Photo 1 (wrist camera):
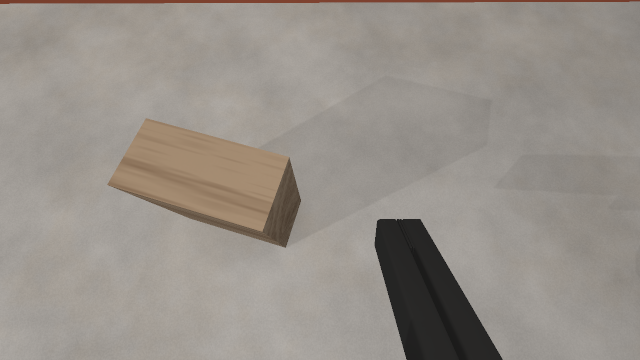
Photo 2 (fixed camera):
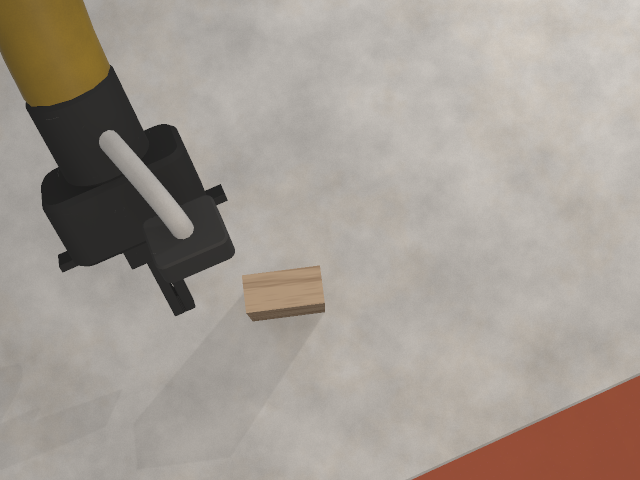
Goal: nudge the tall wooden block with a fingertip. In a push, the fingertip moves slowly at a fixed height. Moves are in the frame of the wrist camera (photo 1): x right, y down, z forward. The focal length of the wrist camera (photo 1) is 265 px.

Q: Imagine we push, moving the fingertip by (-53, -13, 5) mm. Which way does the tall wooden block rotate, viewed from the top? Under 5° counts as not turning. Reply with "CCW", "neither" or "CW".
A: neither

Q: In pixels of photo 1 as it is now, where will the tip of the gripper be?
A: (264, 198)

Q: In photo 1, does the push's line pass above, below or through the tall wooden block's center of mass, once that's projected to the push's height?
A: Through it

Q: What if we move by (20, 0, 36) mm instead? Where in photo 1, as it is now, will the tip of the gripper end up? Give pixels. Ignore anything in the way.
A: (414, 219)

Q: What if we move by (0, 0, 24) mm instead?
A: (382, 223)
